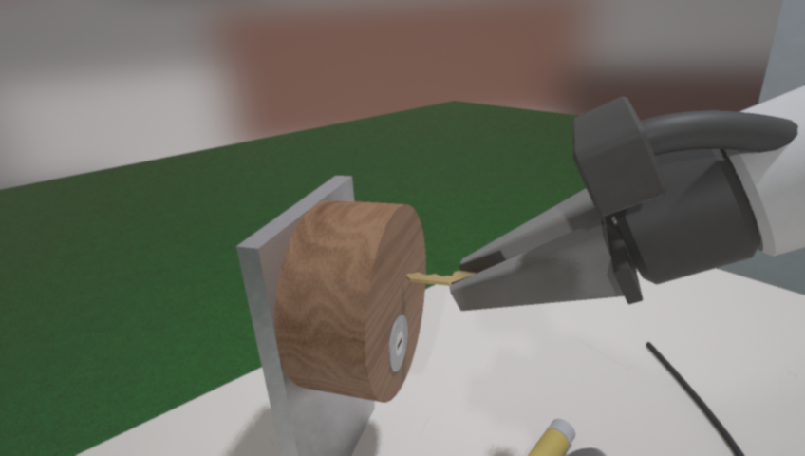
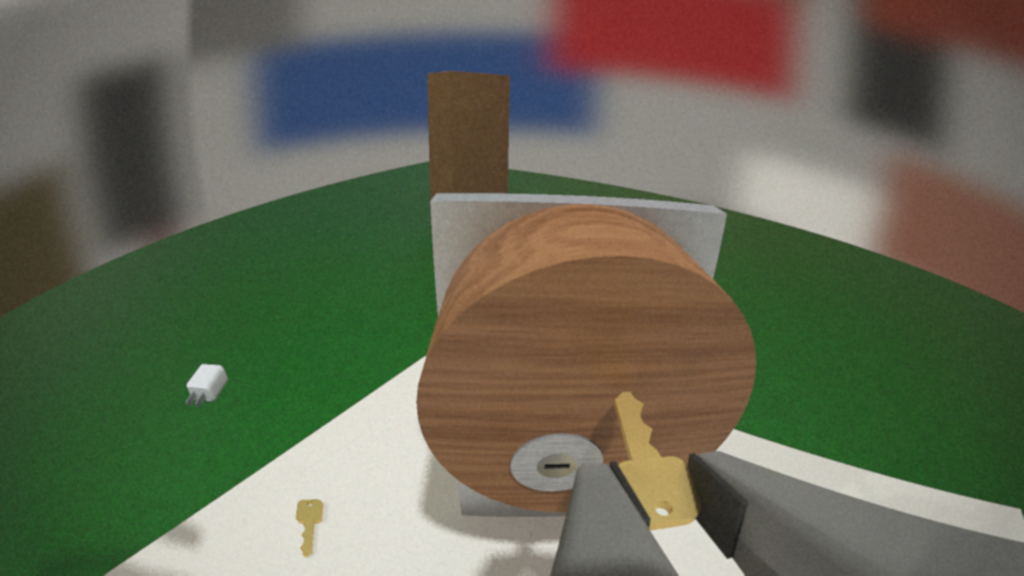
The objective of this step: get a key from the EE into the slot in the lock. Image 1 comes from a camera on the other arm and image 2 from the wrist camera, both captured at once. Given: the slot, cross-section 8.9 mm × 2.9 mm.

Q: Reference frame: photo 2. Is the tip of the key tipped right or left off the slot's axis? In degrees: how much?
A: 0 degrees

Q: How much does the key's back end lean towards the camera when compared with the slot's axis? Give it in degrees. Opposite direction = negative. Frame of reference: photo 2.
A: 0

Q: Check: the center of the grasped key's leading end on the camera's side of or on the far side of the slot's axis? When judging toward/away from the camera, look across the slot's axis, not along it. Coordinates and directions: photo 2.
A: Camera's side
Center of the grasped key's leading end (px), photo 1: [407, 276]
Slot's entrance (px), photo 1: [399, 343]
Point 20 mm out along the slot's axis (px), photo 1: [433, 348]
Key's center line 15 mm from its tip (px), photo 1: [432, 278]
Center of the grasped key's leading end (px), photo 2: [625, 394]
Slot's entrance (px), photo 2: [557, 466]
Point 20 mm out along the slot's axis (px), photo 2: [561, 514]
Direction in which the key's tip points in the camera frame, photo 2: [0.00, -0.45, 0.89]
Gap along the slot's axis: 1 mm
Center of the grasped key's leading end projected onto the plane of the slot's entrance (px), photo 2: [624, 391]
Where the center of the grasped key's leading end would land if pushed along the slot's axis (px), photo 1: [405, 275]
